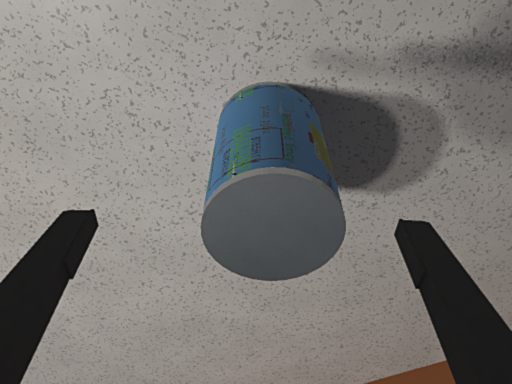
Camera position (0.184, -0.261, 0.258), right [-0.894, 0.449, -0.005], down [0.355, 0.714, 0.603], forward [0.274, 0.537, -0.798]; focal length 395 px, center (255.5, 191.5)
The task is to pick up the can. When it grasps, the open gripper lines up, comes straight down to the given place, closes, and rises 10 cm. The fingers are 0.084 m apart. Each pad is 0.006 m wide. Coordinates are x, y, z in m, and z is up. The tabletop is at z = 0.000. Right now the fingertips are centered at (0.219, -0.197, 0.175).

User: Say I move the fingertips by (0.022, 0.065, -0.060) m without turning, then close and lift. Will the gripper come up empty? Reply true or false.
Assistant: true
